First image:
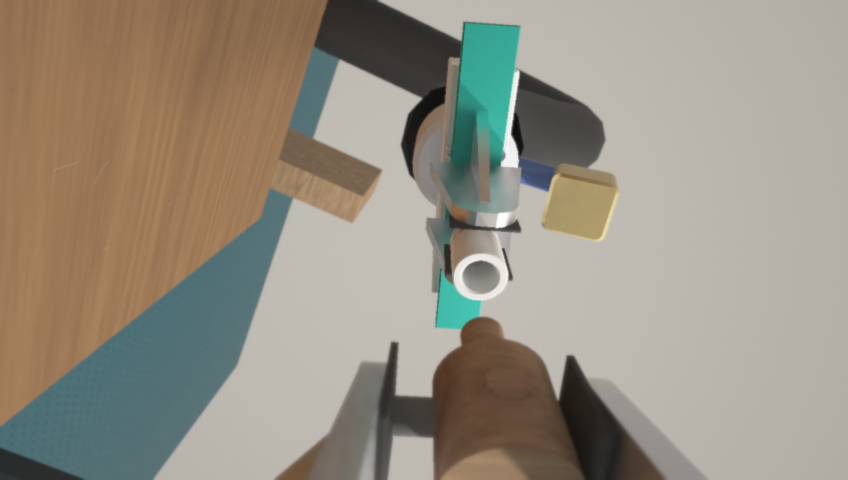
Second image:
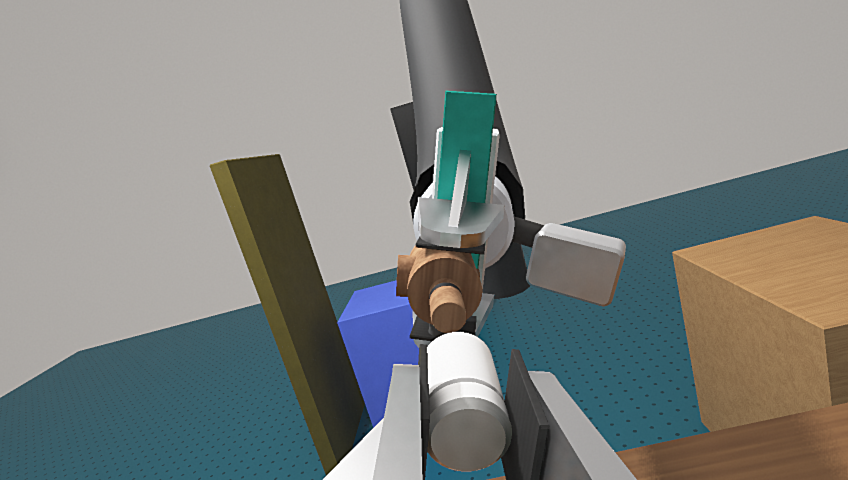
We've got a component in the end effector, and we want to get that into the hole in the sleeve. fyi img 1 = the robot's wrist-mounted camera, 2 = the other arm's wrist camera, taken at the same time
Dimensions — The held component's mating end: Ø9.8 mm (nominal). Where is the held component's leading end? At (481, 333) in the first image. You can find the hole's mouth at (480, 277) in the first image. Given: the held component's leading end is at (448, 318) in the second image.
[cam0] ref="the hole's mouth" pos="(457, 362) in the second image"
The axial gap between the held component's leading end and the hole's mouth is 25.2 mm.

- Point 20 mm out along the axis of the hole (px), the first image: (487, 319)
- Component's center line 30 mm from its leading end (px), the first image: (500, 444)
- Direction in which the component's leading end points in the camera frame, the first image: [0.00, -0.45, 0.89]
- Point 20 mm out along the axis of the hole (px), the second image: (451, 320)
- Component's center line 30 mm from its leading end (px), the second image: (442, 275)
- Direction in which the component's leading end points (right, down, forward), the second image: [0.02, 0.31, -0.95]
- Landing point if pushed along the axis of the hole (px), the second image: (455, 370)
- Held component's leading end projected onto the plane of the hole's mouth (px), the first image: (473, 277)

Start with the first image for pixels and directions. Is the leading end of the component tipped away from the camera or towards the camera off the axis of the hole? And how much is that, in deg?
Towards, 1°

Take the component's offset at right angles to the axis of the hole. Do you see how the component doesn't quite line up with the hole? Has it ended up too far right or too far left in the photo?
It's ended up too far left.

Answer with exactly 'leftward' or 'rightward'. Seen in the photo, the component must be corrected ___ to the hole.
rightward

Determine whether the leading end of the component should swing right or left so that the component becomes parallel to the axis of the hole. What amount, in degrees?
Right, 1°

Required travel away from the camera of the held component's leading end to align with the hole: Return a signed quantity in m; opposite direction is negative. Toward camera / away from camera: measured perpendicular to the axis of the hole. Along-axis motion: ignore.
0.0003

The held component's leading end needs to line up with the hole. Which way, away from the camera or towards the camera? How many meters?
Away, 0.0003 m
